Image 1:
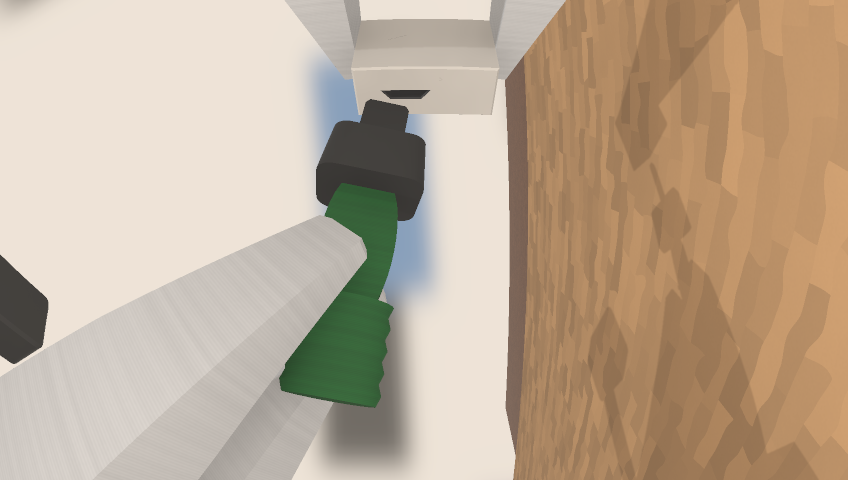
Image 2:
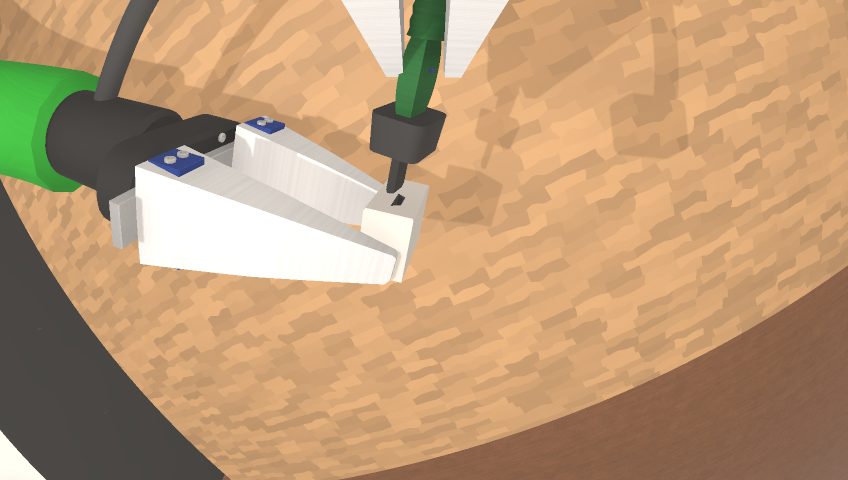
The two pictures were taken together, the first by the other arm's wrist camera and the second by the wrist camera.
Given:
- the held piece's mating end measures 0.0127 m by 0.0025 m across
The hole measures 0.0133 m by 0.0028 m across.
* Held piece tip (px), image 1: [387, 105]
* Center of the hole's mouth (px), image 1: [405, 94]
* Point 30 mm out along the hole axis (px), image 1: [402, 171]
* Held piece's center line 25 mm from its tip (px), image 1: [371, 173]
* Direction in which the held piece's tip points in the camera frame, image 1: [0.11, -0.89, 0.43]
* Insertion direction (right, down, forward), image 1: [0.00, -0.89, 0.46]
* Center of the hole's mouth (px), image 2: [398, 200]
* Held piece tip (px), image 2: [395, 189]
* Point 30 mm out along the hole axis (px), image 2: [412, 128]
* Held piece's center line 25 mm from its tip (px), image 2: [407, 129]
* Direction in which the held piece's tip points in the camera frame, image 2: [-0.20, 0.80, 0.56]
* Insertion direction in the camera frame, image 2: [-0.19, 0.87, 0.46]
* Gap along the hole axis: 6.2 mm
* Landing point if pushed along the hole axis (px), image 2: [393, 203]
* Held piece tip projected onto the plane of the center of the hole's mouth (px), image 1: [389, 91]
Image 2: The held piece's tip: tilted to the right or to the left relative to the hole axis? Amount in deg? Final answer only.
1° left
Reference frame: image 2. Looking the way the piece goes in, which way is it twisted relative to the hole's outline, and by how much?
Clockwise, 13°
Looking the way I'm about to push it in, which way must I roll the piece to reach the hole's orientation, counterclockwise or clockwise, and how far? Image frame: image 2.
Counterclockwise, 13°.
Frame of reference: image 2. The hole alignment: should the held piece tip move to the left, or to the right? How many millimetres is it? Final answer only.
2.1 mm right
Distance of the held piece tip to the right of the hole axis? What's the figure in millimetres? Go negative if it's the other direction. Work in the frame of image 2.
-2.1
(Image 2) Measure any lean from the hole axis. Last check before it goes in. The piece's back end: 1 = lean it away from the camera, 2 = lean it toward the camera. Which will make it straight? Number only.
1
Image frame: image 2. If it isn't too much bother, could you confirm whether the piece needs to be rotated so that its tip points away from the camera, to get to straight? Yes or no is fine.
No
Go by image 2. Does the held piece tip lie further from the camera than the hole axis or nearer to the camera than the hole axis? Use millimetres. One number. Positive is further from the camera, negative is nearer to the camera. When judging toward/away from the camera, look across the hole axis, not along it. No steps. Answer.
-4.7
